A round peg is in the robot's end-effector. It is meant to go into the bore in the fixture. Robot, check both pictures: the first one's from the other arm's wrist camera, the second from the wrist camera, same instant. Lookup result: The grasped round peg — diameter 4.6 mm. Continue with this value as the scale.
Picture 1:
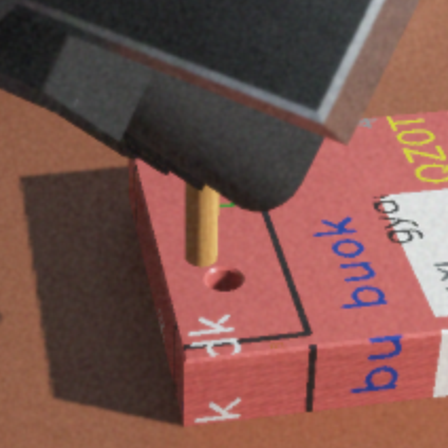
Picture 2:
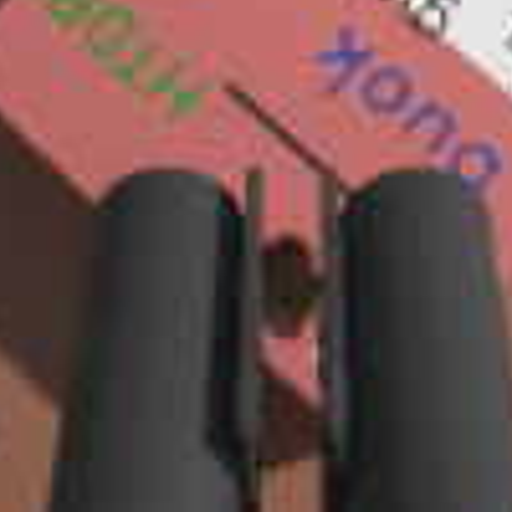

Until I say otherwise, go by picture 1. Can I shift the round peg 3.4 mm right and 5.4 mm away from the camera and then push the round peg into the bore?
Yes. It's already straight, so go ahead.
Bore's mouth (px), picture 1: (224, 278)
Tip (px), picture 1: (200, 257)
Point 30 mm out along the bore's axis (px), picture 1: (227, 104)
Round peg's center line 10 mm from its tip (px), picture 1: (201, 199)
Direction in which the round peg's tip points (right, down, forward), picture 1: [0.00, 0.75, 0.66]
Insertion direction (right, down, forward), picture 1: [0.01, 0.76, 0.65]
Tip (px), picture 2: (288, 317)
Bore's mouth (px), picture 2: (284, 261)
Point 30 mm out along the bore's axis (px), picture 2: (282, 220)
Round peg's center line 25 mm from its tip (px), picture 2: (291, 291)
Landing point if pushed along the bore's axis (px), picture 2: (288, 324)
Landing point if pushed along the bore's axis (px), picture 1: (200, 301)
